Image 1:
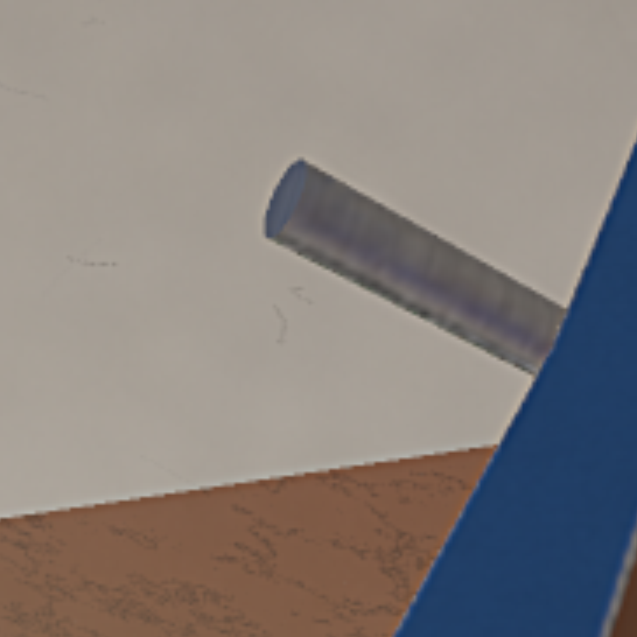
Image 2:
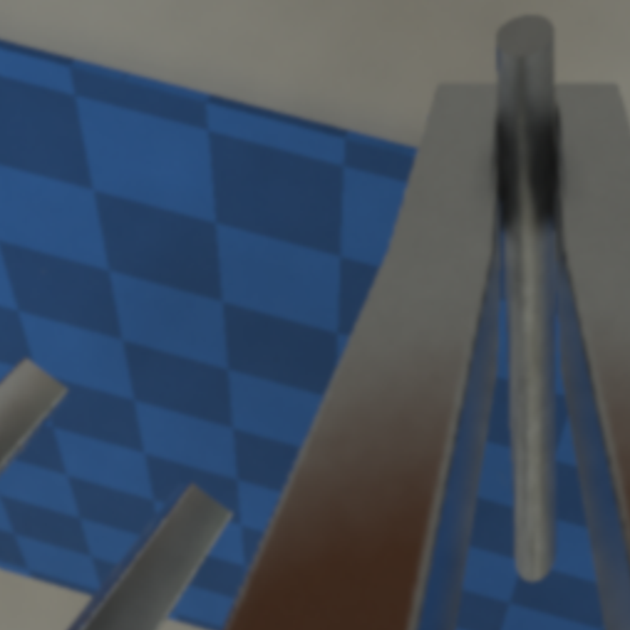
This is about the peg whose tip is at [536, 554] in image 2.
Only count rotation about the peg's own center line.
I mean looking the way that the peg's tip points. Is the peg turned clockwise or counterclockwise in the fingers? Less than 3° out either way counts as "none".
Clockwise

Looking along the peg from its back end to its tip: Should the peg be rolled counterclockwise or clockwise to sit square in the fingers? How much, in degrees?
Counterclockwise, 12.8°
